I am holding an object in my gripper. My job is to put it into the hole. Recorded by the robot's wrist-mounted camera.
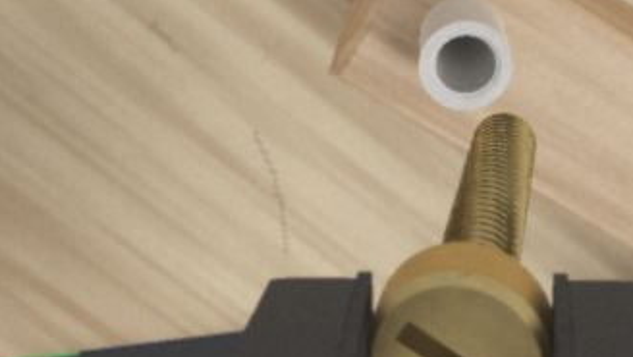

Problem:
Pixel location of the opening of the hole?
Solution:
(465, 66)

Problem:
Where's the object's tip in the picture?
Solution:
(504, 141)

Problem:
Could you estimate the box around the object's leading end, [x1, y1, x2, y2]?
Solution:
[473, 111, 535, 171]

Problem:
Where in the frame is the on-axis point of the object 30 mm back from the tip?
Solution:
(462, 338)

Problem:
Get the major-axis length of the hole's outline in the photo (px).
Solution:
61 px

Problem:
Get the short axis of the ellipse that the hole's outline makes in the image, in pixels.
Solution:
58 px

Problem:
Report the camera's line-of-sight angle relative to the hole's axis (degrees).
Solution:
21.2 deg

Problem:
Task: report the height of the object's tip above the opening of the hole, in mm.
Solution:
19.6 mm

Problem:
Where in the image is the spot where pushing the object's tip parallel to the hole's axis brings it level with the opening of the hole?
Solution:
(492, 63)

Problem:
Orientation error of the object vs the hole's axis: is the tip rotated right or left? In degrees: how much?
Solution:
Right, 8.8 deg

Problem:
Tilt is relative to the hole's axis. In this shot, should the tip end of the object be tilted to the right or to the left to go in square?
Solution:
It should be tilted to the left.

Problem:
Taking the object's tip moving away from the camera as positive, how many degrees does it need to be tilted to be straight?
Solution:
-3.3°
